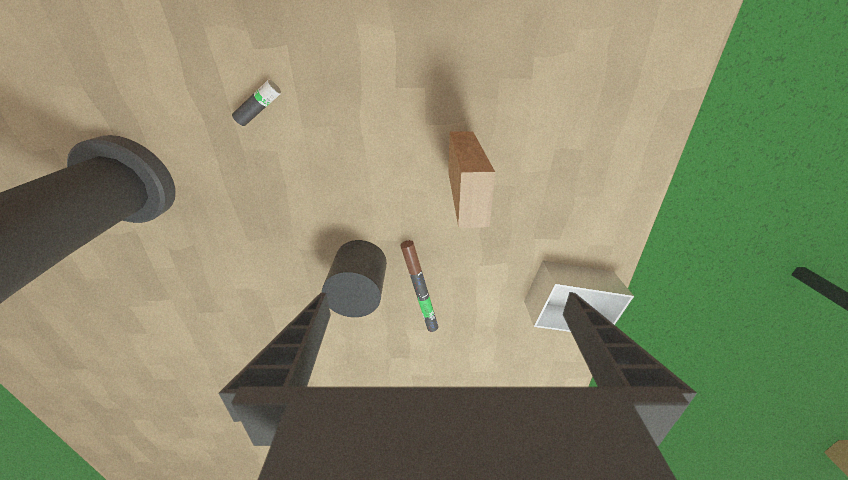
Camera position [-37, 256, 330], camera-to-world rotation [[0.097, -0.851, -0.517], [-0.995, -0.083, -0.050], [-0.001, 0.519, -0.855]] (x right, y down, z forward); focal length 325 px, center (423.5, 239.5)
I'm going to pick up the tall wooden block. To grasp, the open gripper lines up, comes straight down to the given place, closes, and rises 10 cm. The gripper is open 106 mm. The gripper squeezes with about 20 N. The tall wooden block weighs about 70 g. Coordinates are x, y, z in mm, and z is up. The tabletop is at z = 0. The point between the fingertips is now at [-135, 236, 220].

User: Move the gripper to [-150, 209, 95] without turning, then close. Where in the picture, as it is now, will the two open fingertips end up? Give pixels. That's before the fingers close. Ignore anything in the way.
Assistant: [402, 213] and [534, 213]

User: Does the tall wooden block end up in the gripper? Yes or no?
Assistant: Yes

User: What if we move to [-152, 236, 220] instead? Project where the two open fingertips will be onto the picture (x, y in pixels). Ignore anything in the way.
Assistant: [330, 329] and [554, 329]

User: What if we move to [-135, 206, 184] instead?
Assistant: [400, 262] and [594, 262]

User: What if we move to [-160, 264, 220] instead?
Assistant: [272, 338] and [492, 337]

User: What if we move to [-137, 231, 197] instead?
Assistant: [349, 274] and [556, 274]
